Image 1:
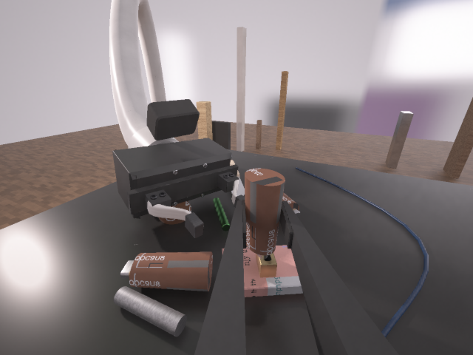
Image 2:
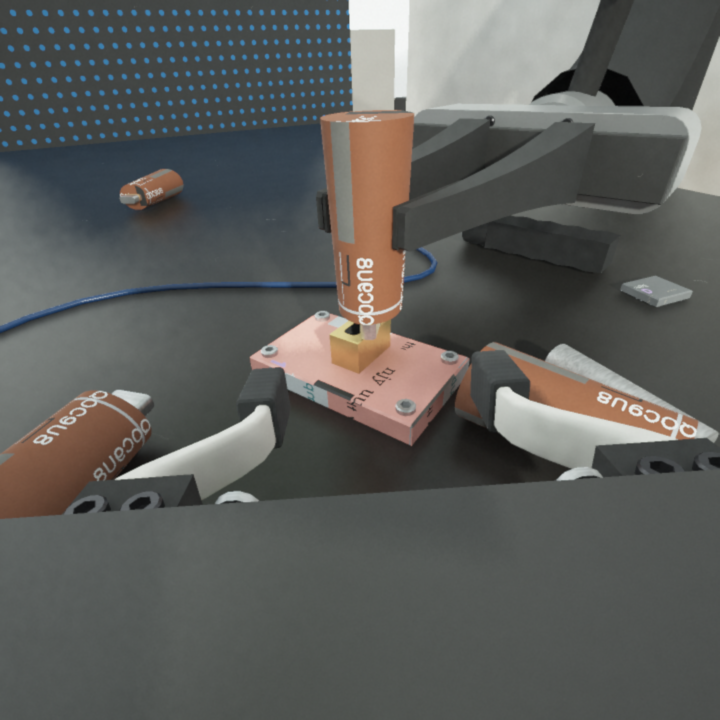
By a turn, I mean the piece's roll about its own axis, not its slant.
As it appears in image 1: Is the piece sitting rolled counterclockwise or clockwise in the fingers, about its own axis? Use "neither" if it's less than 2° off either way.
counterclockwise
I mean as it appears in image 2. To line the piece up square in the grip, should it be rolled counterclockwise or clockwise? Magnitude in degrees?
29° clockwise
